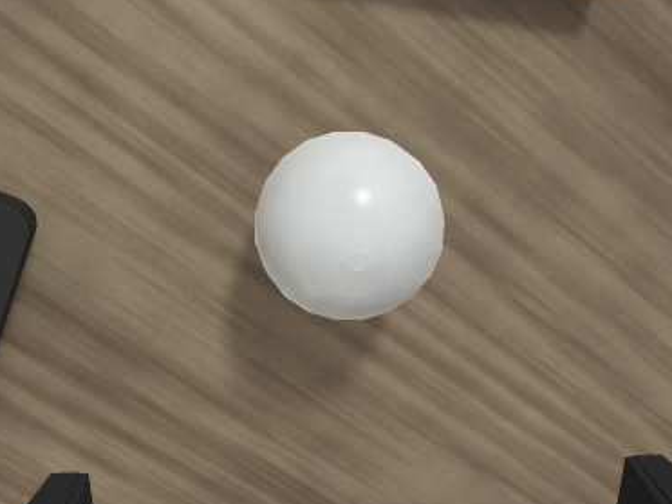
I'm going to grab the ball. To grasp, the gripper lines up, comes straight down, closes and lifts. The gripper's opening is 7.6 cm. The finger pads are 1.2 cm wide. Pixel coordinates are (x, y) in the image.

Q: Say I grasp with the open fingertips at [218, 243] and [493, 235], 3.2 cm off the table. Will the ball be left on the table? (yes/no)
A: no
